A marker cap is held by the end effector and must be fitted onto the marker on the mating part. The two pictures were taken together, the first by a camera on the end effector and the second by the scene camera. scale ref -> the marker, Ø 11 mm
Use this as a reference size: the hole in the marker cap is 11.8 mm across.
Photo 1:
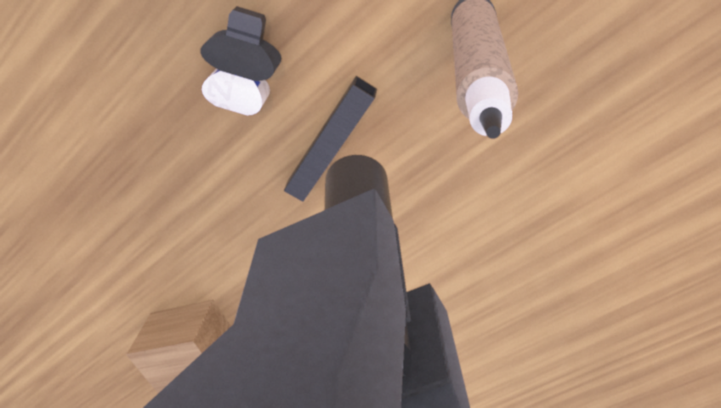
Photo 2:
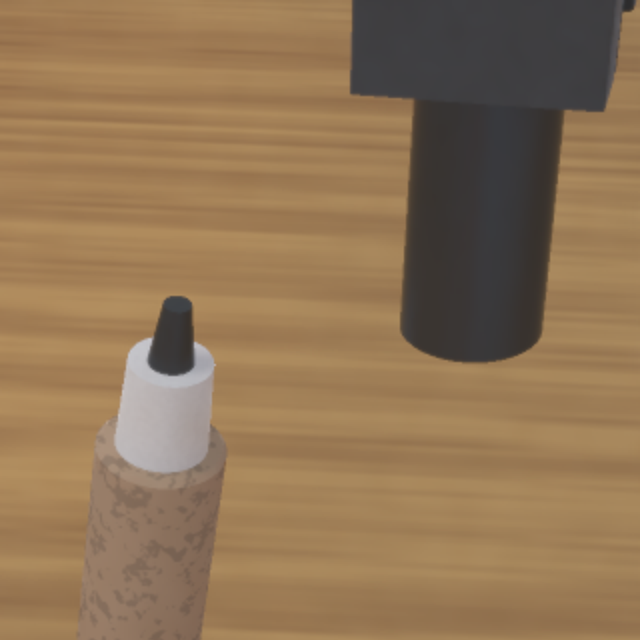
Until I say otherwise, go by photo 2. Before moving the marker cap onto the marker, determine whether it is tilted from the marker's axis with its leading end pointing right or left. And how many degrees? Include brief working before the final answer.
Leading end at (470,329)
20 mm back along its center line: (484,154)
If it were straight, that would be at (506,165)
The difference has a component of 22.9 px left
At about 10.31 px/mm, that's 22.9 / 10.31 = 2.2 mm
Its back end leans asin(2.2 / 20) = 6° that way, so its leading end points right
=> 6° right
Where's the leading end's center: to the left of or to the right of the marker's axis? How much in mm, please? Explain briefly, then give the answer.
Leading end at (470,329), marker at (177,304)
Gap along the axis ≈ 7.6 mm
Pushed straight on, it lands at (457,387)
Its miss has a component of 289.6 px right
Scale that way ≈ 9.25 px/mm
Offset = 289.6 / 9.25 = 31.3 mm
=> 31.3 mm right
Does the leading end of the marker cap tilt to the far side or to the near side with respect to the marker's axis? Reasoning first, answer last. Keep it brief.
If it were straight, the marker cap would be seen about 56° from end-on
It's seen about 61° from end-on
Its back end leans 61 - 56 = 5° to the far side, so its leading end points to the near side
=> near side
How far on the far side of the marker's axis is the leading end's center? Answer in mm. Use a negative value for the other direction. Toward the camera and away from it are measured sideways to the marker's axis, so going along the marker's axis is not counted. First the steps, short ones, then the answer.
Photo 2: leading end at (470,329), marker at (177,304)
Photo 1: leading end at (356,180), marker at (493,132)
Let g be the gap along the axis, d the offset away from photo 2's camera, and s the offset to the right in photo 2
s ≈ 31.3 mm
In photo 2 it looks 0.3 mm out along the axis: 0.82 g + 0.57 d - 0.04 s = 0.3
In photo 1 it looks 4.9 mm out along the axis: 0.46 g + 0.85 d + 0.27 s = 4.9
Solving: g = 7.7 mm, d = -8.3 mm
=> -8.3
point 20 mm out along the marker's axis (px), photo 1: (501,178)
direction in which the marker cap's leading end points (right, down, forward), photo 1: [-0.04, -0.58, 0.81]
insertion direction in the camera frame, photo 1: [0.10, -0.56, 0.82]
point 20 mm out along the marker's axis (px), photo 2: (195,149)
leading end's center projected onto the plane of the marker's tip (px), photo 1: (360,164)
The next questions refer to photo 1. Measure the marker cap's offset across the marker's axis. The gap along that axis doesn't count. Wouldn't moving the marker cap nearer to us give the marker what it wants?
Yes
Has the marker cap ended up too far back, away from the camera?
Yes
